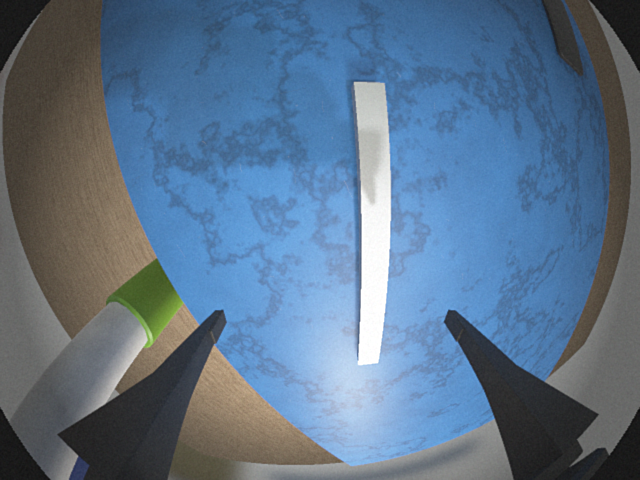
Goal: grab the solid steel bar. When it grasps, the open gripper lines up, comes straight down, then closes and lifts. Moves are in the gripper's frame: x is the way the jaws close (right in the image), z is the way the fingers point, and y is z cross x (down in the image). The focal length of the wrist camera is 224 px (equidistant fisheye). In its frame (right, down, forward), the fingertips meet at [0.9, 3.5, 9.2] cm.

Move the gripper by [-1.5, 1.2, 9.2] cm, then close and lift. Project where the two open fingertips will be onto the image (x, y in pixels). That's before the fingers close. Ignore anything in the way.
[250, 255] and [374, 257]

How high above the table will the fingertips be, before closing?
0.9 cm

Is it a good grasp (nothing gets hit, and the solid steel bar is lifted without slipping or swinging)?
No

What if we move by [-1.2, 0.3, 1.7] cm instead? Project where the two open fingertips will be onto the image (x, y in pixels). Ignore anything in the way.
[217, 298] and [411, 302]

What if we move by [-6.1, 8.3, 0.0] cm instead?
[180, 387] and [317, 408]
